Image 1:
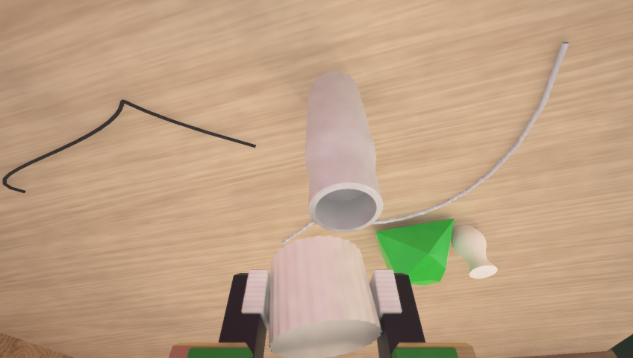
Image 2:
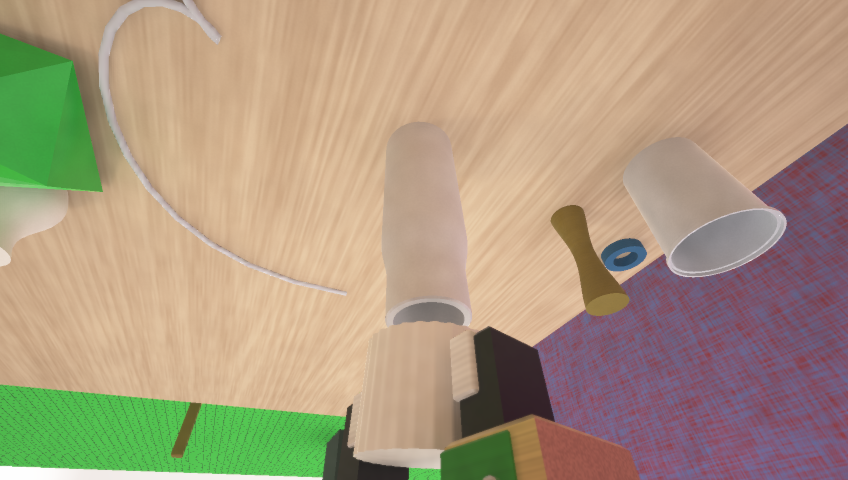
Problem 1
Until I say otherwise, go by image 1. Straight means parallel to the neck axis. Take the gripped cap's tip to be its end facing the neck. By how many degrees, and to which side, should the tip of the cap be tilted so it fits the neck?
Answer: 7° to the right
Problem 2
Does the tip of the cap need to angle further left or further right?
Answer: Further right
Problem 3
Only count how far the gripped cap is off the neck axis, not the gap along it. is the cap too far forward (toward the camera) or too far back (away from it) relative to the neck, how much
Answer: too far back, 10 mm
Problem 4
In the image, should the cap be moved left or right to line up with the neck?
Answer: Right
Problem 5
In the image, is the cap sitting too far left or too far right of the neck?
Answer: Left
